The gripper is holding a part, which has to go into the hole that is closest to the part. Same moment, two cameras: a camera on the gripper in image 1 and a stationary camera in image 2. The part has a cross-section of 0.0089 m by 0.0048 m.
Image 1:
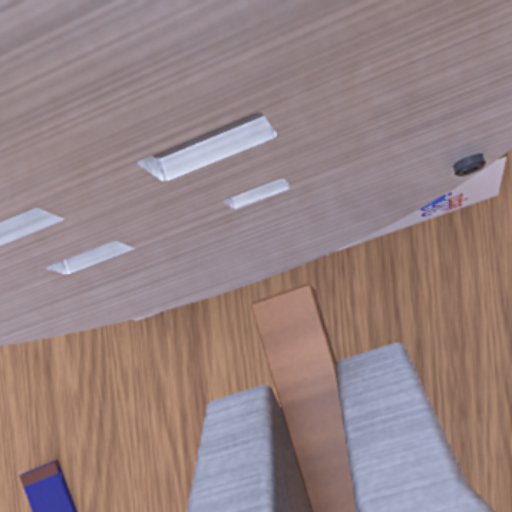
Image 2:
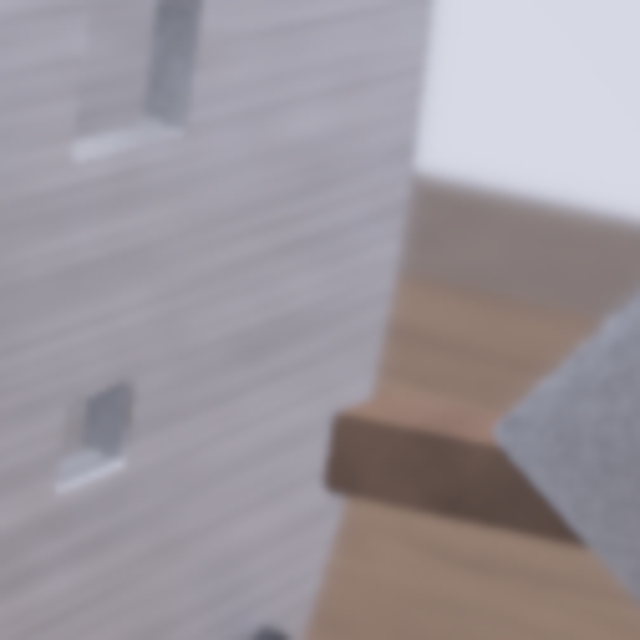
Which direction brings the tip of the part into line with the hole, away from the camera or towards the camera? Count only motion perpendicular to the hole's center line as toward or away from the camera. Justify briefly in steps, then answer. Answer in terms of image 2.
Image 2: tip at [352, 440], hole at [96, 434]
Image 1: tip at [282, 294], hole at [256, 194]
Let g be the gap along the axis, d the offset away from image 2's camera, and s the offset downward in image 2
s ≈ -2.9 mm
In image 2 it looks 14.1 mm out along the axis: 0.92 g + 0.39 d = 14.1
In image 1 it looks -0.4 mm across the axis (right is positive): 1.0 d - 0.07 s = -0.4
Solving: g = 15.6 mm, d = -0.6 mm
Final answer: Away

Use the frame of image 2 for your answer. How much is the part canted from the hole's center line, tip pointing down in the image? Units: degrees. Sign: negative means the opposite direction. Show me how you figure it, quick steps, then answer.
Tip at [352, 440]
10 mm back along its center line: [522, 475]
If it were straight, that would be at [521, 476]
The difference has a component of 1.5 px up in the image
At about 18.21 px/mm, that's 1.5 / 18.21 = 0.1 mm
Its back end leans asin(0.1 / 10) = 1° that way, so its tip points down in the image
Final answer: +1

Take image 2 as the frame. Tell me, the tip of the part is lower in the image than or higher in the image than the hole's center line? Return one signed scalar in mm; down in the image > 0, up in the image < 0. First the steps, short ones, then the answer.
Tip at [352, 440], hole at [96, 434]
Gap along the axis ≈ 15.6 mm
Pushed straight in, it lands at [103, 386]
Its miss has a component of 48.9 px up in the image
Scale that way ≈ 17.11 px/mm
Offset = 48.9 / 17.11 = 2.9 mm
Final answer: -2.9
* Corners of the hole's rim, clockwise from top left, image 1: [223, 201], [281, 178], [289, 188], [233, 209]
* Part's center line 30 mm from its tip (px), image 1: [342, 496]
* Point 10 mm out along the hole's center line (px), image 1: [275, 260]
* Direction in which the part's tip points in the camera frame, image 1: [-0.29, -0.96, 0.02]
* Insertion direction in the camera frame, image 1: [-0.27, -0.96, 0.01]
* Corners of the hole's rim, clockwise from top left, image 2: [67, 406], [134, 380], [124, 461], [57, 490]
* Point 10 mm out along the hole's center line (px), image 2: [252, 469]
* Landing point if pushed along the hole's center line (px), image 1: [252, 189]
